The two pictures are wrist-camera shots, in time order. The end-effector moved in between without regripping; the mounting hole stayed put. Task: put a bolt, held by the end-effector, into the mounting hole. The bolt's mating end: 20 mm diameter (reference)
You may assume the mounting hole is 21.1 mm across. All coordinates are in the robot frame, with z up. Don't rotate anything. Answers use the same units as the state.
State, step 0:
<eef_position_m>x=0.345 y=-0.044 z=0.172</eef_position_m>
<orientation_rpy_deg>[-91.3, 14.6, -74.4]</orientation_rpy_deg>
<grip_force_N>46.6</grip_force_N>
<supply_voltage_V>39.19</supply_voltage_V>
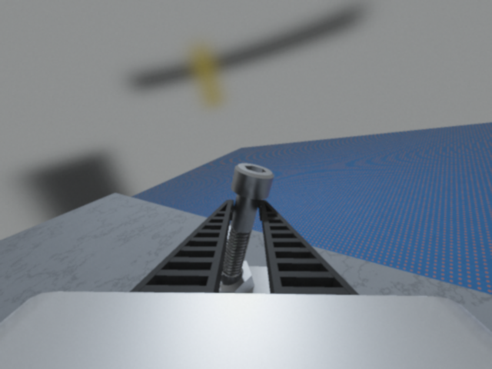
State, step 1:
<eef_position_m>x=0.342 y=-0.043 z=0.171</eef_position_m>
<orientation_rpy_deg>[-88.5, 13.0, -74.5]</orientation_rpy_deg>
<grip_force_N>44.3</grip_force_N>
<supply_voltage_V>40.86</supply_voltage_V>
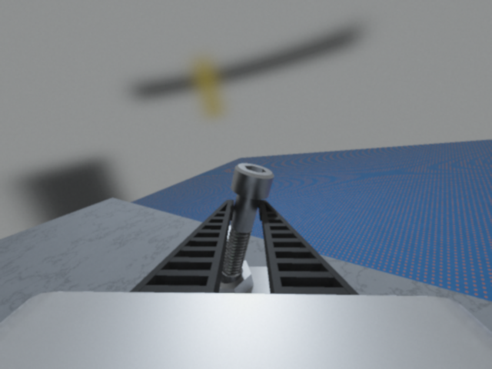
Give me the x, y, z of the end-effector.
x=0.342 y=-0.043 z=0.171

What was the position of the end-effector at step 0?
x=0.345 y=-0.044 z=0.172
